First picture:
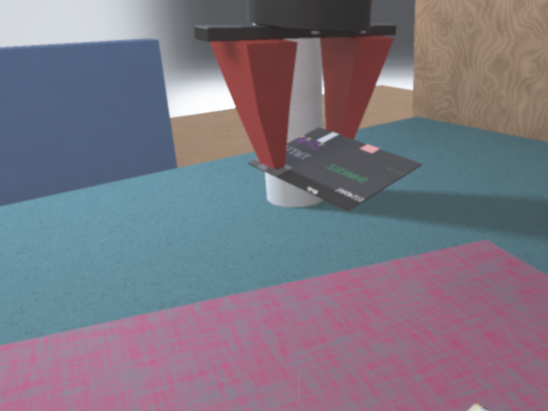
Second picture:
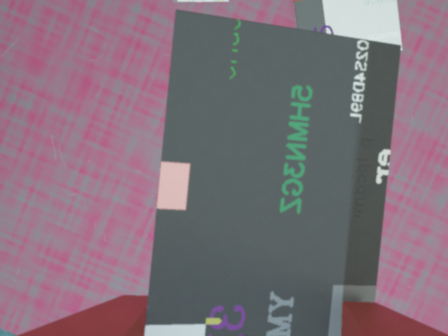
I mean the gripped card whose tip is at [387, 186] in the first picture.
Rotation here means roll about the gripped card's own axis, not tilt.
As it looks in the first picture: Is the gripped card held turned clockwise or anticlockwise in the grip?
anticlockwise
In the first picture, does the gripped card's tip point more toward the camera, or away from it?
toward
